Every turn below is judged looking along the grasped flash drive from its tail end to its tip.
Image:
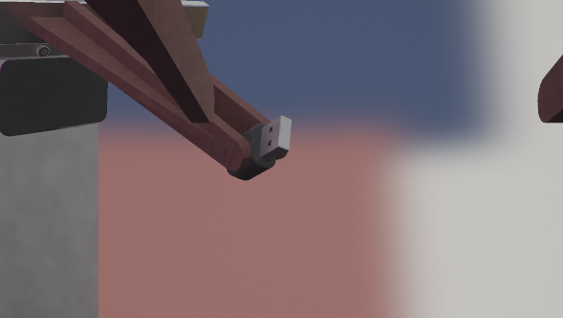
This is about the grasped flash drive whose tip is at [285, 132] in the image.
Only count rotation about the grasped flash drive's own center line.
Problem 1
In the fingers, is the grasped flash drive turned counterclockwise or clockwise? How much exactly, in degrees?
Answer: counterclockwise, 32°
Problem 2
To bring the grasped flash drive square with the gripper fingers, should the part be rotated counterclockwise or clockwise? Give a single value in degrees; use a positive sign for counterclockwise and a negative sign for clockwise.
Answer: -32
